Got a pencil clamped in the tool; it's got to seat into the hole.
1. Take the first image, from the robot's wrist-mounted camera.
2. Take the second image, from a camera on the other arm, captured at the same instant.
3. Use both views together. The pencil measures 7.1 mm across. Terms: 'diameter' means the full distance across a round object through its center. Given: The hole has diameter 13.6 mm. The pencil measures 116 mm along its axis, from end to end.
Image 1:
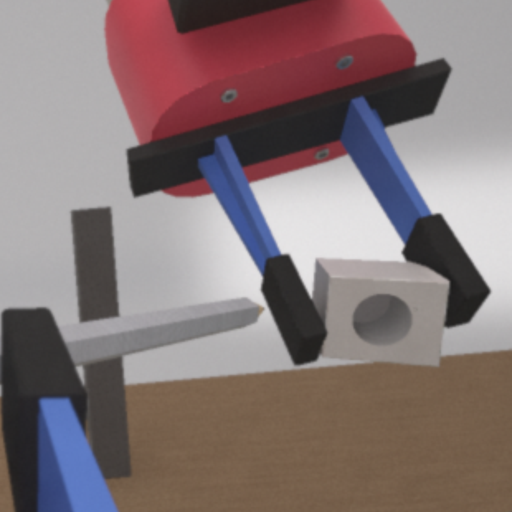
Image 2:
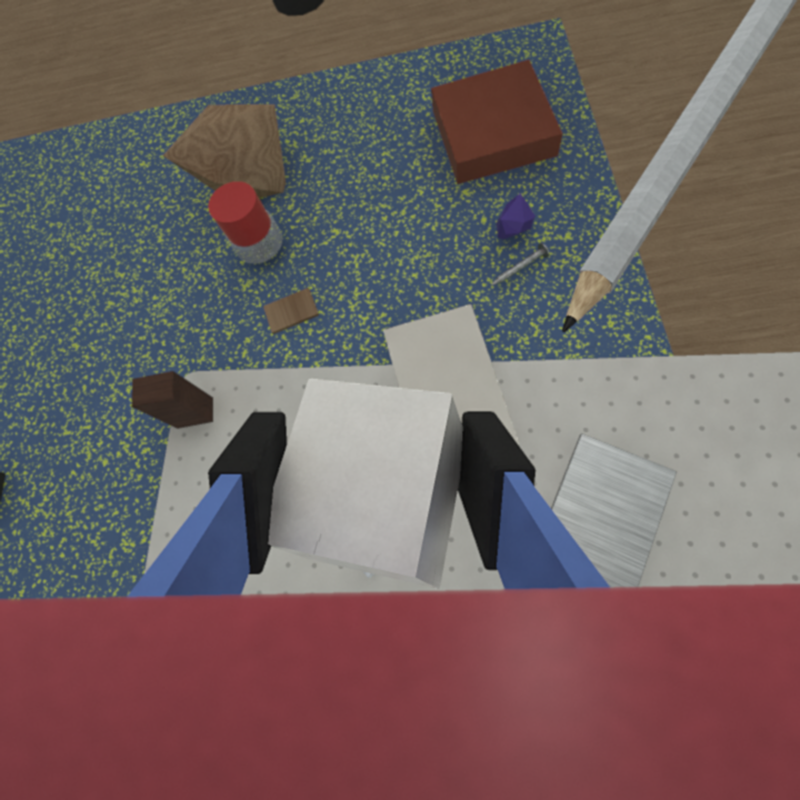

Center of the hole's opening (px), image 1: [381, 320]
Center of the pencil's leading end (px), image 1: [263, 308]
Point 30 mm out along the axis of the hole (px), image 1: [411, 352]
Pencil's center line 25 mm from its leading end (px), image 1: [220, 317]
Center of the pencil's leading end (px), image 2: [563, 331]
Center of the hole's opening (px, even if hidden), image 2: [394, 409]
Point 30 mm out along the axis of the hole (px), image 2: [425, 283]
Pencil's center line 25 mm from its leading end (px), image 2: [632, 223]
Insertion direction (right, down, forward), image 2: [-0.22, 0.90, -0.37]
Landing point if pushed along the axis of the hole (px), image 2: [553, 417]
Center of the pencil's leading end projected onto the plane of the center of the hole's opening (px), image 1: [259, 294]
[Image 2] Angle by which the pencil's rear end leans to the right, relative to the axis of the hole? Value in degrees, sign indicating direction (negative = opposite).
22
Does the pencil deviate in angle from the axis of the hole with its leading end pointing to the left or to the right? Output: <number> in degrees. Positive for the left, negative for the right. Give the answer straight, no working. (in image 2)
22
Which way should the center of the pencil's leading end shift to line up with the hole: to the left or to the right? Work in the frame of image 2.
Left
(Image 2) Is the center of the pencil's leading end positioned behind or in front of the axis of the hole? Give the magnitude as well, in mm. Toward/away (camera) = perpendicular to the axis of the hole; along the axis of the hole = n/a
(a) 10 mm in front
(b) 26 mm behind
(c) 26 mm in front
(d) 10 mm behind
a
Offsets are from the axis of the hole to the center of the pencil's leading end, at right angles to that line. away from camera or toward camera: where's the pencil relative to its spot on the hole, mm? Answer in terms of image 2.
toward camera, 10 mm
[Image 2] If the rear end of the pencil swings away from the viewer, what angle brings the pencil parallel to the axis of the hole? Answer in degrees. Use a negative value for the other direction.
11
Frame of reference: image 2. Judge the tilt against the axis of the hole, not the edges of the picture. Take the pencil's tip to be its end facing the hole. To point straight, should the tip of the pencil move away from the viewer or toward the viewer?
toward
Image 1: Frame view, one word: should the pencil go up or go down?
down
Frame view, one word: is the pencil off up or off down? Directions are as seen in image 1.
up
